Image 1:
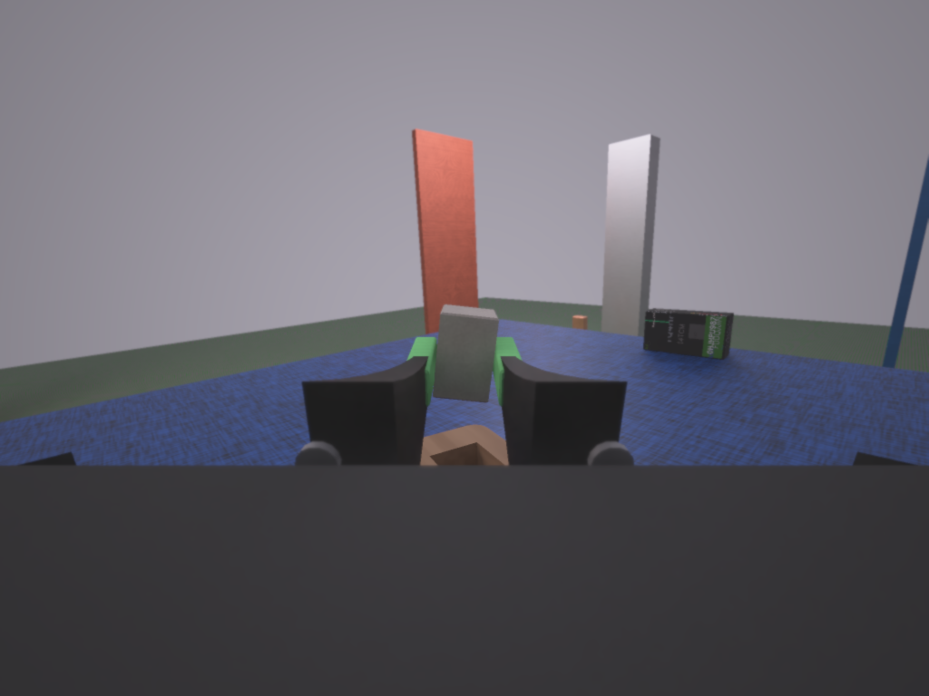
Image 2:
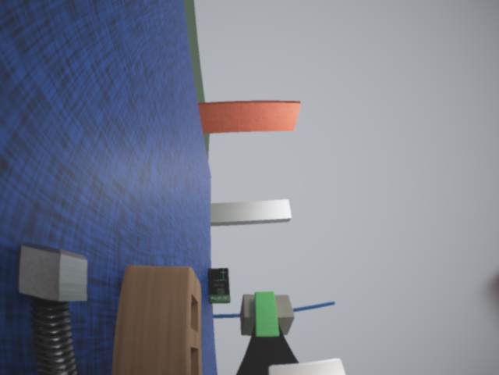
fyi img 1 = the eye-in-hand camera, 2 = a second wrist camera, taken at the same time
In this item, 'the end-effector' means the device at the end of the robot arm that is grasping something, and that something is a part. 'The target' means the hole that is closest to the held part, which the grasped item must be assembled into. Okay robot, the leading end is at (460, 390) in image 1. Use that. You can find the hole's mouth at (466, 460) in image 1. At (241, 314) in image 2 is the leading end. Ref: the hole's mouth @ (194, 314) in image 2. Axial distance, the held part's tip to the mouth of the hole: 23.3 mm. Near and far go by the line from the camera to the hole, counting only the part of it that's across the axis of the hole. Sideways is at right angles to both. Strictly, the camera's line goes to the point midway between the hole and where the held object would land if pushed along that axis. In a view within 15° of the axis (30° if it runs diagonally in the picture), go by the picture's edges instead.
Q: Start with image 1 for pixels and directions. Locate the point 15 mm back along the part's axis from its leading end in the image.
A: (466, 340)

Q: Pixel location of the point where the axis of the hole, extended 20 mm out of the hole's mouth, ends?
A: (463, 399)

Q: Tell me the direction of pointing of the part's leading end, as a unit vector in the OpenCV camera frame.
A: [-0.11, 0.96, 0.25]

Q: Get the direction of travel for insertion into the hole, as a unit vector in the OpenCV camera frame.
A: [0.04, 0.97, 0.23]

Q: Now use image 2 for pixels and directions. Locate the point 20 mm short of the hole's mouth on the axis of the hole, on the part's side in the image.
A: (234, 313)

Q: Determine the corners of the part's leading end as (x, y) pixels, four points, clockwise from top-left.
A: (242, 295), (244, 316), (240, 334), (240, 313)

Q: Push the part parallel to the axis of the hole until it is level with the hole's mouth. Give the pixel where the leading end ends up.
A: (194, 315)

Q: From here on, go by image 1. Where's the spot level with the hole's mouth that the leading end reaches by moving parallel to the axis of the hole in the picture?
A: (464, 463)

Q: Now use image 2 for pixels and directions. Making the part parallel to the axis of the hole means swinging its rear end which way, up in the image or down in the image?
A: up

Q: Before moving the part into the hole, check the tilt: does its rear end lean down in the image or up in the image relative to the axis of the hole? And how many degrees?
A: 6° down

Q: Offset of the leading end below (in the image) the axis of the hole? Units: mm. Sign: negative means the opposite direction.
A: +1

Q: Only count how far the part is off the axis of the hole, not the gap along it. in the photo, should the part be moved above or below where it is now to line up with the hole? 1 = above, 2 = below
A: 1

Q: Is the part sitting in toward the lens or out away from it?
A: in

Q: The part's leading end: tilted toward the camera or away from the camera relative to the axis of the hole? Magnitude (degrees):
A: 6° toward

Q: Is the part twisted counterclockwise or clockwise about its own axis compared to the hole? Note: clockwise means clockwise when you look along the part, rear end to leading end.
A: clockwise

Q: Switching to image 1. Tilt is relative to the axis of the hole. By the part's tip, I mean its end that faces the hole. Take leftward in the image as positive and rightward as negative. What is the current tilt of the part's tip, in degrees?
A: 9°

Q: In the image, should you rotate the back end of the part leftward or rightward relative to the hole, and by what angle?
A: Leftward, 9°
